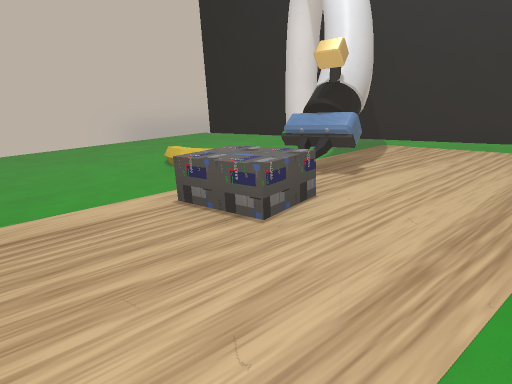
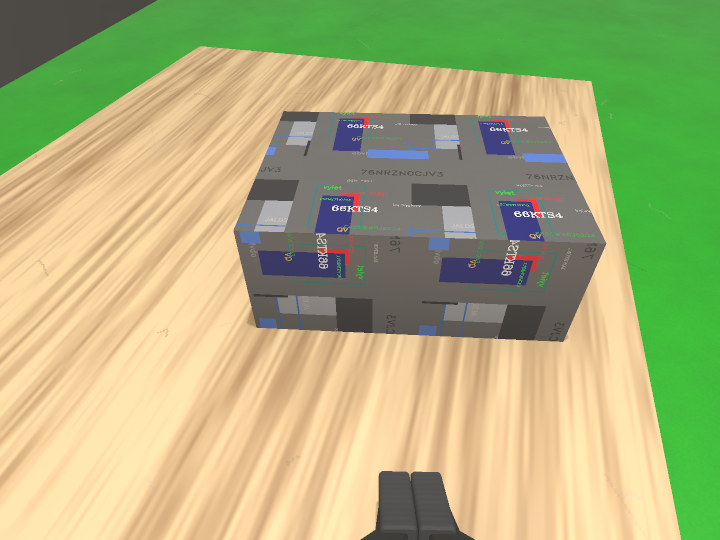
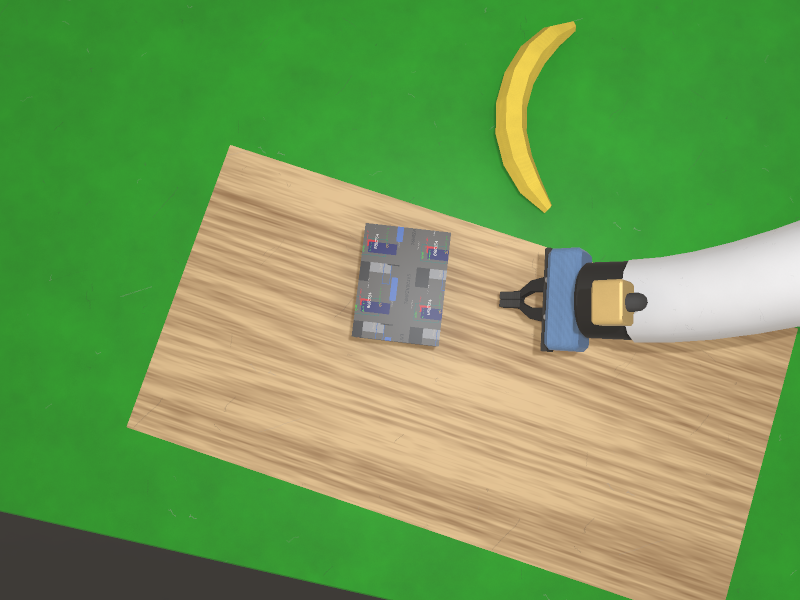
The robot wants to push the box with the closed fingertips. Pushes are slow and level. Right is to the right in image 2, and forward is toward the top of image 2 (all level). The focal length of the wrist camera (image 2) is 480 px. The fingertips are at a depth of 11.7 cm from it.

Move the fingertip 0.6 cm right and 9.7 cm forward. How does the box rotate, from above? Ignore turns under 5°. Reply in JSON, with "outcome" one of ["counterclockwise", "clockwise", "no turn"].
{"outcome": "no turn"}
